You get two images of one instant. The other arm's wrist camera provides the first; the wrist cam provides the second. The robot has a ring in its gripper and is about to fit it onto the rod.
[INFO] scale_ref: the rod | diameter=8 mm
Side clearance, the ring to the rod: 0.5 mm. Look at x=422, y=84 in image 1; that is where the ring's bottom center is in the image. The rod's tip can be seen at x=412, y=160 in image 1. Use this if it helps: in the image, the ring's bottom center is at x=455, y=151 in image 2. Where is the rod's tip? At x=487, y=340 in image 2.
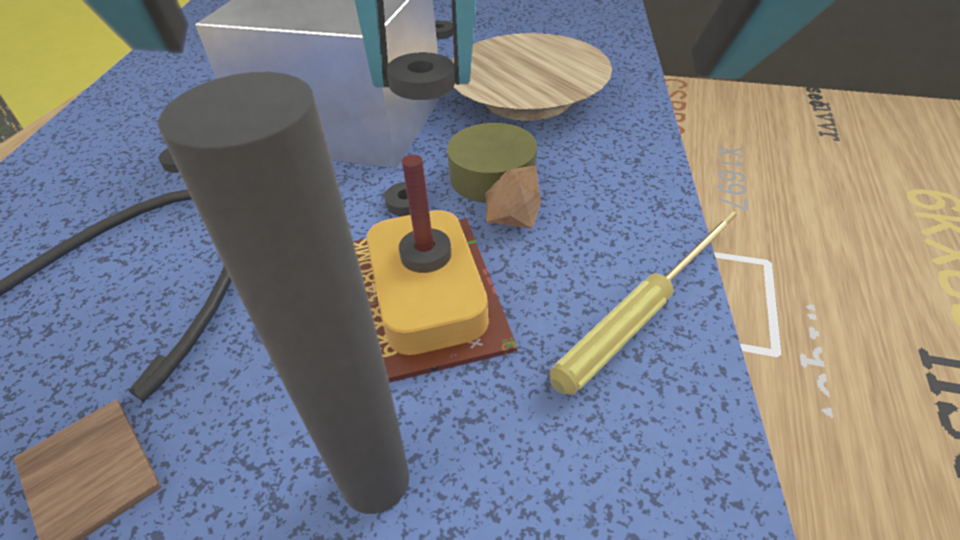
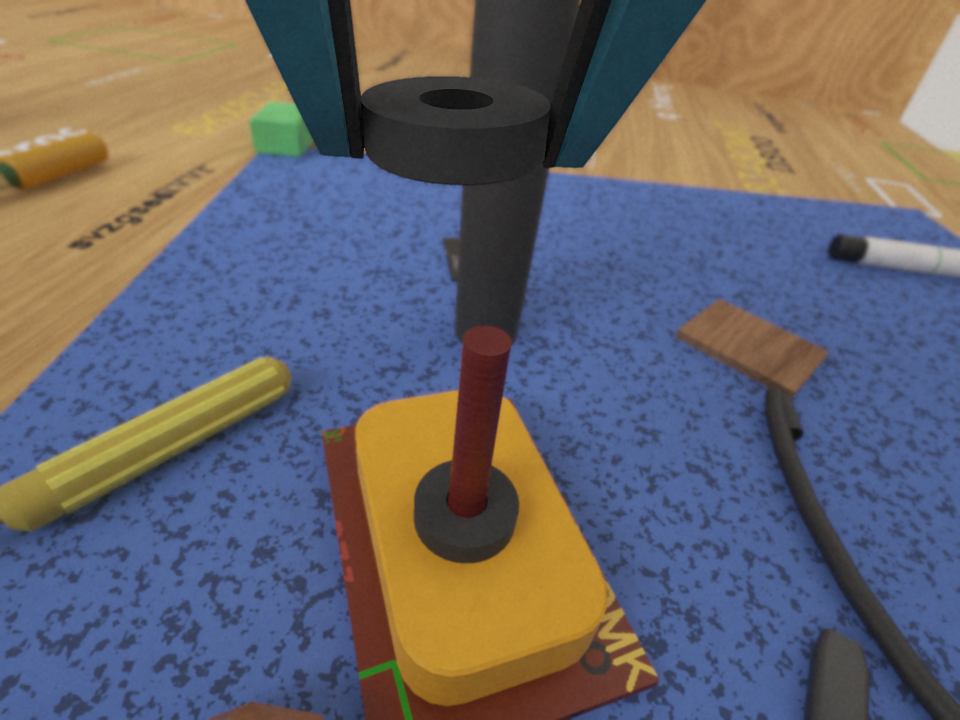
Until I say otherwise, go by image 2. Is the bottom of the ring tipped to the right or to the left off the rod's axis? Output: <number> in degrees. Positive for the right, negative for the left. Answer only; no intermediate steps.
+3

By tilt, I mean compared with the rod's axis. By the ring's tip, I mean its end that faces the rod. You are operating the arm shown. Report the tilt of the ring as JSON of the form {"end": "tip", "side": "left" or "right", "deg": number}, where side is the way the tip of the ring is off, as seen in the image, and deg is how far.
{"end": "tip", "side": "right", "deg": 3}

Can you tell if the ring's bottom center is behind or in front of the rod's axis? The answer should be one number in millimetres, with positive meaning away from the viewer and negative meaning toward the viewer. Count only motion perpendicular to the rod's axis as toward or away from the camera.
-1.0

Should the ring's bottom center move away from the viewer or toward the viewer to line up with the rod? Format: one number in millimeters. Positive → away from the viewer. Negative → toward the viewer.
+1.0
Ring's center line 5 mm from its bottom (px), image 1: x=421, y=70
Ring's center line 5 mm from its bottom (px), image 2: x=456, y=109
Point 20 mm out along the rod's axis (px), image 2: x=501, y=229
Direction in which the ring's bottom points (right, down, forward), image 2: [-0.05, 0.77, 0.63]
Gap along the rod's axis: 30.5 mm
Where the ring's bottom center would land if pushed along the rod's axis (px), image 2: x=443, y=339
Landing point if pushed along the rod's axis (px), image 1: x=431, y=159

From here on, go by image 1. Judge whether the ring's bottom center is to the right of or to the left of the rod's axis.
Right
